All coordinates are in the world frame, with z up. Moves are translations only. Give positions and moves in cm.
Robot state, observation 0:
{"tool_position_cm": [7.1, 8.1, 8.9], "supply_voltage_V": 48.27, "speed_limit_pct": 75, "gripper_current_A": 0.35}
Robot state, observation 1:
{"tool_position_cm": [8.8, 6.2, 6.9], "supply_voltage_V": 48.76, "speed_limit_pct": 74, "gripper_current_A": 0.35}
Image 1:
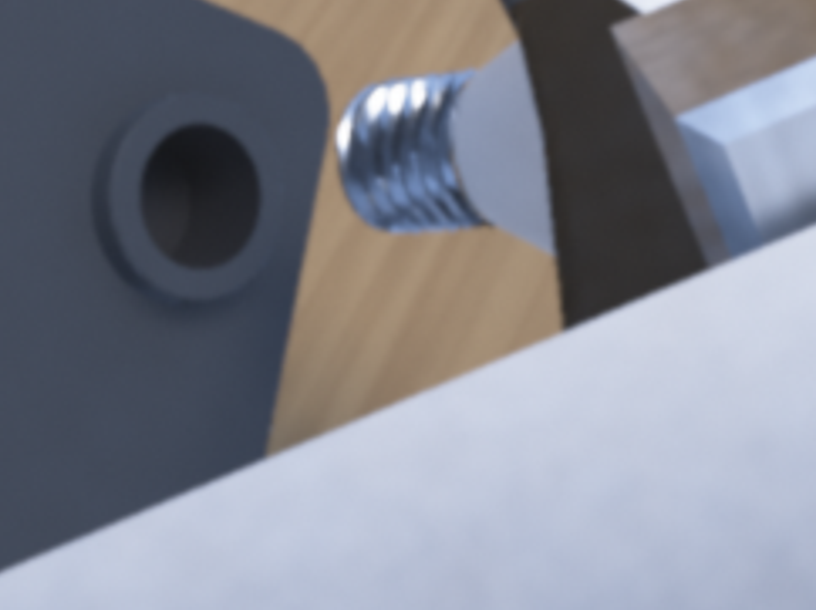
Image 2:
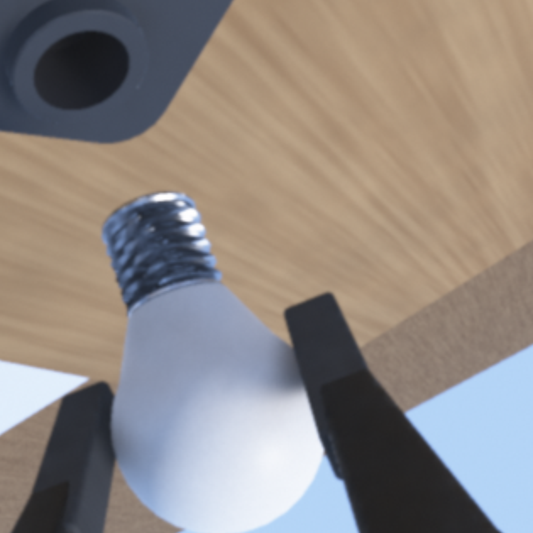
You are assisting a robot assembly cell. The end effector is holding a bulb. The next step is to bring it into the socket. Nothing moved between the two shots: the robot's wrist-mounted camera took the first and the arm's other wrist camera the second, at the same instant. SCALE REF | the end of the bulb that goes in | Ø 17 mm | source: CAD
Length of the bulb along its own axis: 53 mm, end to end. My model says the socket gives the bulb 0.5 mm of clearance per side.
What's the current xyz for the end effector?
[8.8, 6.2, 6.9]
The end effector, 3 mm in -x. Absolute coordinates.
[8.5, 6.2, 6.9]
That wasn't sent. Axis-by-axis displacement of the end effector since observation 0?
[1.7, -1.9, -2.0]
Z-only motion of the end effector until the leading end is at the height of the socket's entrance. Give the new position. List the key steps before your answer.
Now at [8.8, 6.2, 6.9]
Move by [0.0, 0.0, -3.1]
x: 8.8 + 0.0 = 8.8
y: 6.2 + 0.0 = 6.2
z: 6.9 - 3.1 = 3.8
Answer: [8.8, 6.2, 3.8]
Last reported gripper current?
0.35 A
